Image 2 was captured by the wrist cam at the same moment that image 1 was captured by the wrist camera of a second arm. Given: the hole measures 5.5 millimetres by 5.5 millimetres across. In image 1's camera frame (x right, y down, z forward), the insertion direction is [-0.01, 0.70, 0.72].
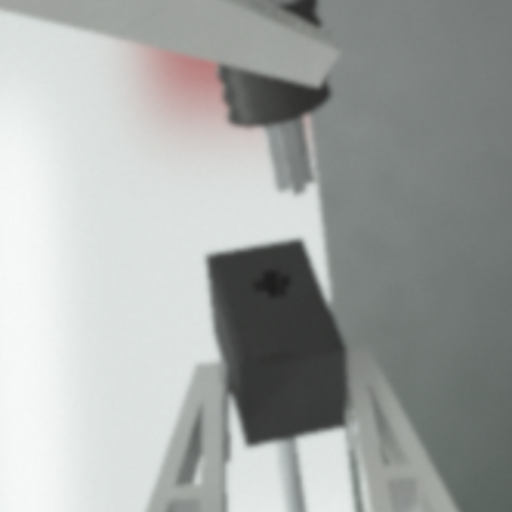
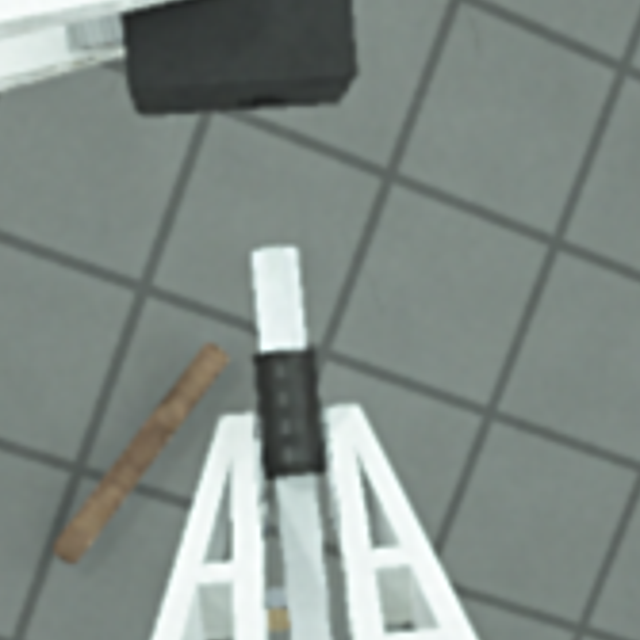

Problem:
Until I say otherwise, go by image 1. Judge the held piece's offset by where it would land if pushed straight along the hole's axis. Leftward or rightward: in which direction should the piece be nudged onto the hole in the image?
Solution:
Leftward
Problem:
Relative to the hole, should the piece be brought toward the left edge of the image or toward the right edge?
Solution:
It should be brought toward the left edge.
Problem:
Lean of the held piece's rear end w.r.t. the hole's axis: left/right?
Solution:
left
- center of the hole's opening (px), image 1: [274, 283]
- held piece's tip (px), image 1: [294, 184]
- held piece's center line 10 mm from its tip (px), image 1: [281, 117]
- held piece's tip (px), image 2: [274, 250]
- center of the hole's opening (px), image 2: [263, 101]
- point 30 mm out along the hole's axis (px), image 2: [288, 377]
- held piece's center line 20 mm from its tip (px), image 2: [291, 428]
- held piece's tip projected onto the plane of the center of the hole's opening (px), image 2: [261, 106]
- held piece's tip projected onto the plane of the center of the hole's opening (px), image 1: [297, 279]
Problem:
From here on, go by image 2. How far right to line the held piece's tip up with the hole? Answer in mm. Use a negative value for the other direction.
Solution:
0.3
